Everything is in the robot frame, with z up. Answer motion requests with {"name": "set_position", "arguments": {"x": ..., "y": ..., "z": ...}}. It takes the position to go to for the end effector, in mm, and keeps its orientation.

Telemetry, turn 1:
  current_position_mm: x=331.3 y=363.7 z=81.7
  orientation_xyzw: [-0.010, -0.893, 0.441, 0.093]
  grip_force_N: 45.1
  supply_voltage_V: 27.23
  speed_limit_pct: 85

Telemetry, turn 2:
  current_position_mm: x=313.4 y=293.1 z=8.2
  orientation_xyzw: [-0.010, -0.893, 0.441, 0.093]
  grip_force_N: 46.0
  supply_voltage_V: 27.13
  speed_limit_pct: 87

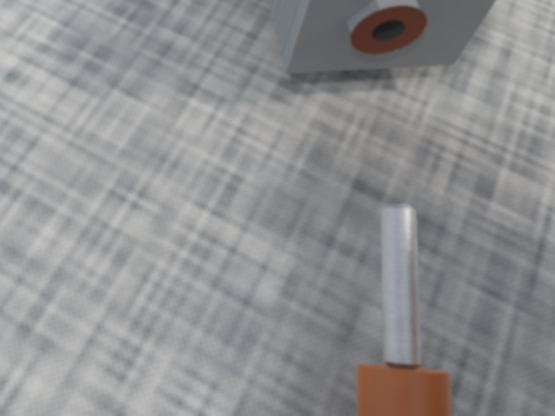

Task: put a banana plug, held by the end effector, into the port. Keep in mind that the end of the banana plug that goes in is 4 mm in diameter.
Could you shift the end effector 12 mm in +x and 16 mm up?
{"name": "set_position", "arguments": {"x": 325.4, "y": 293.1, "z": 24.2}}
